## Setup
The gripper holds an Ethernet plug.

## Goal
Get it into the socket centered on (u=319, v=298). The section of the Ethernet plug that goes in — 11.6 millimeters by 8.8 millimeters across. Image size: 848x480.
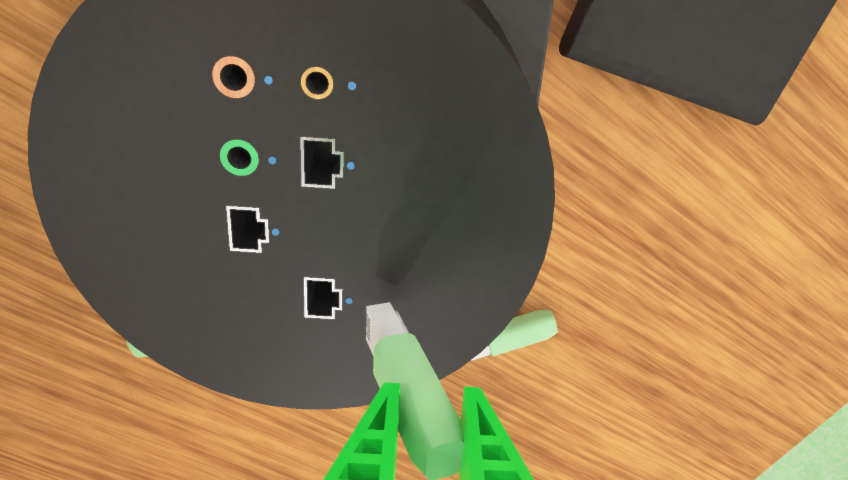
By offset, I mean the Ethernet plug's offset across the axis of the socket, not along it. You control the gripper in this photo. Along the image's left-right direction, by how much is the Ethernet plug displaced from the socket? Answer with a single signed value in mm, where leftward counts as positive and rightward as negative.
-17.3 mm

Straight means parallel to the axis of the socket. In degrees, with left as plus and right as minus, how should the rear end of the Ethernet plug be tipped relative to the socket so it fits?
+22°
